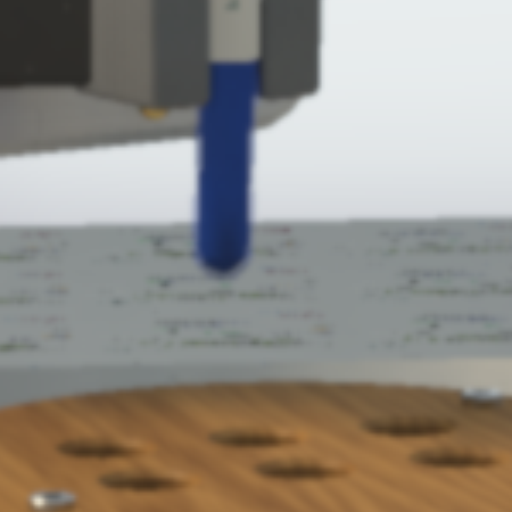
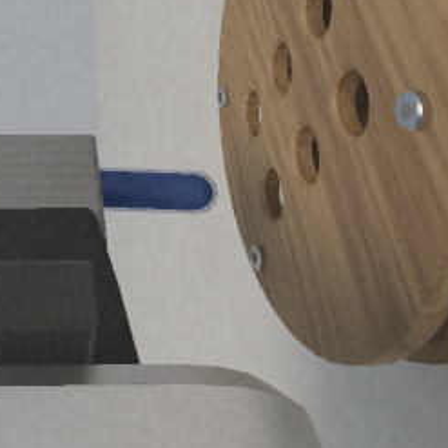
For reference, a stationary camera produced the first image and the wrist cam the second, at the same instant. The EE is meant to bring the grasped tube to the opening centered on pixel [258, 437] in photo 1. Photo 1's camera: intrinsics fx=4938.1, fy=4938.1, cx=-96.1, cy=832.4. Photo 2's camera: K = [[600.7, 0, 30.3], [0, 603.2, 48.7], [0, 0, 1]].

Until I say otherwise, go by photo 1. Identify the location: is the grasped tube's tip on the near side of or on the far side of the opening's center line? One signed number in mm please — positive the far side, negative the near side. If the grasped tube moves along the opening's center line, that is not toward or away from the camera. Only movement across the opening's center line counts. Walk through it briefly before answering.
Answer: Photo 1: leading end at x=221, y=278, opening at x=258, y=437
Photo 2: leading end at x=216, y=192, opening at x=303, y=154
Let g be the gap along the axis, d the offset away from photo 1's camera, and s the offset to the right in photo 1
s ≈ -4.9 mm
In photo 1 it looks 21.8 mm out along the axis: 0.98 g + 0.2 d = 21.8
In photo 2 it looks 7.3 mm across the axis (down is positive): 0.99 d + 0.14 s = 7.3
Solving: g = 20.6 mm, d = 8.1 mm
So: 8.1
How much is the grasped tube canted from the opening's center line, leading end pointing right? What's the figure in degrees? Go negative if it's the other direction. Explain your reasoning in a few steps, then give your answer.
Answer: Leading end at x=221, y=278
30 mm back along its center line: x=227, y=60
If it were straight, that would be at x=220, y=58
The difference has a component of 6.9 px right
At about 7.39 px/mm, that's 6.9 / 7.39 = 0.9 mm
Its back end leans asin(0.9 / 30) = 2° that way, so its leading end points left
So: -2
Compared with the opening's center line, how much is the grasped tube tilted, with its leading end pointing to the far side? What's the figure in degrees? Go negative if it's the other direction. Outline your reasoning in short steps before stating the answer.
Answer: If it were straight, the grasped tube would be seen about 80° from end-on
It's seen about 77° from end-on
Its back end leans 80 - 77 = 3° to the near side, so its leading end points to the far side
So: 3
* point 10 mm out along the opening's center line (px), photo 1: x=258, y=364
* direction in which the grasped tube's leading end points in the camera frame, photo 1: [-0.01, 0.94, 0.33]
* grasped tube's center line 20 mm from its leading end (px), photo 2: x=114, y=189
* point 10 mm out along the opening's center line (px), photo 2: x=256, y=155
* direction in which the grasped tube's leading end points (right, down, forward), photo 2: [1.00, 0.03, -0.04]
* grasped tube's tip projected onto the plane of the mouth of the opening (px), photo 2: x=320, y=192
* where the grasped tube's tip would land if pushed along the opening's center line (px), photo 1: x=222, y=425
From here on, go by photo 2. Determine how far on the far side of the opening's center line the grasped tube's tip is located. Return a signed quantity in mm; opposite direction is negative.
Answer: -5.8
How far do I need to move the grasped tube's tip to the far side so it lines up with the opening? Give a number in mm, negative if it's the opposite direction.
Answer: 5.8
